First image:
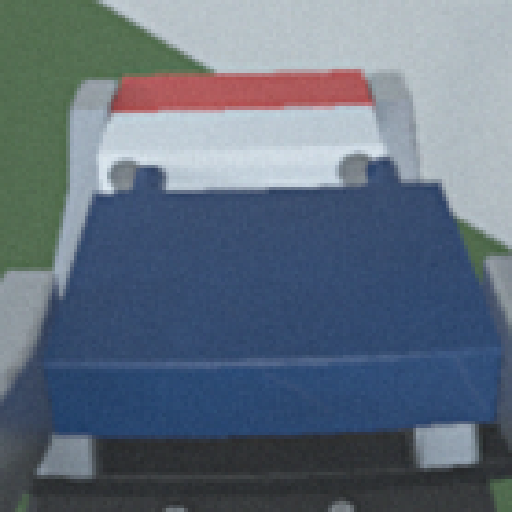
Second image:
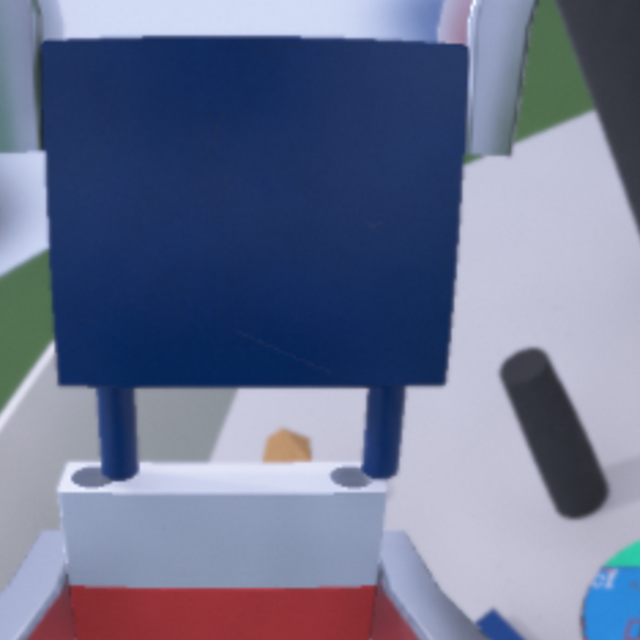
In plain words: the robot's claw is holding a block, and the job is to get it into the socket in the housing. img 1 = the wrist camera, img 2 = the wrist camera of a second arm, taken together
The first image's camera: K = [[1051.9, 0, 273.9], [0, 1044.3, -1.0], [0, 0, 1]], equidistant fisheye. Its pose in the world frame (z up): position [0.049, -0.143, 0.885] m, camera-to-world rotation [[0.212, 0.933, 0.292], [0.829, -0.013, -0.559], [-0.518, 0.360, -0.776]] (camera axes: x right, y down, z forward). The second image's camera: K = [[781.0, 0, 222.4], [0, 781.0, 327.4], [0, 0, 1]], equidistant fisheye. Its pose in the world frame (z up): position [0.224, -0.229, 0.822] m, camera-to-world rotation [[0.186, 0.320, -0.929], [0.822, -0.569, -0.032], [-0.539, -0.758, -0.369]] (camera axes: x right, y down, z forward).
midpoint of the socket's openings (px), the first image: (241, 174)
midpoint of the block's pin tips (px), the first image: (266, 174)
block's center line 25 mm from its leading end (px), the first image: (269, 247)
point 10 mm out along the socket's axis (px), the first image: (241, 201)
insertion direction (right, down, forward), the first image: [-0.02, -0.28, 0.96]
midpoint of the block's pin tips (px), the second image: (250, 475)
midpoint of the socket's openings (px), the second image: (222, 478)
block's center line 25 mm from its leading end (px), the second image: (253, 312)
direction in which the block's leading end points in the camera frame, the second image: [0.00, 0.95, 0.31]
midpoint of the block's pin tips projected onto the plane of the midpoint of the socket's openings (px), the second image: (250, 477)
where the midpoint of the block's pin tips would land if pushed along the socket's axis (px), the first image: (266, 172)
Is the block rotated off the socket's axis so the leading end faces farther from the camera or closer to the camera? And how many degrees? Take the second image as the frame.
1° closer
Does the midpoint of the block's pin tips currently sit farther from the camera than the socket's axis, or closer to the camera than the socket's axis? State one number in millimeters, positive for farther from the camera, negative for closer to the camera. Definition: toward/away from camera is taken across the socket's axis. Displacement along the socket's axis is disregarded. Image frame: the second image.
0.2
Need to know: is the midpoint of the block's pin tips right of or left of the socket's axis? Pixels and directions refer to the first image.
right
